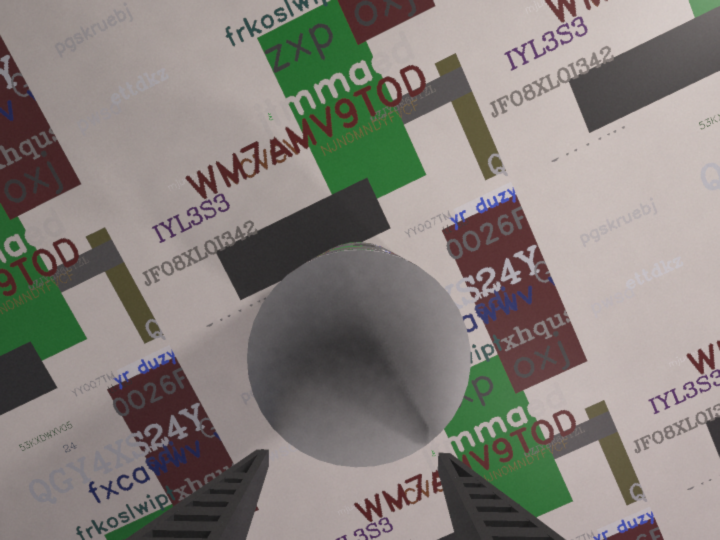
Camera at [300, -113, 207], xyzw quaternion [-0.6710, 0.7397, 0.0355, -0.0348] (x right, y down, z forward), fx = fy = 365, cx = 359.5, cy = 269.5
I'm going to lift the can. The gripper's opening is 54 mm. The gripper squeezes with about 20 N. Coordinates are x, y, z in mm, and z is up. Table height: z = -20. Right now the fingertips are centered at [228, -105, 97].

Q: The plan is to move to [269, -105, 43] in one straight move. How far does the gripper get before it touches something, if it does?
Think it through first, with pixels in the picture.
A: Path of the gripper's tip: [353, 459] to [348, 301]
Height above the table: 117 mm to 63 mm
After 9 mm, a finger hits the can at [432, 425].
Answer: About 9 mm

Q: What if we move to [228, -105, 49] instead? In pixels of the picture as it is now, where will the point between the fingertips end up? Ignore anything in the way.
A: [356, 395]

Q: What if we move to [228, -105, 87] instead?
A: [353, 443]
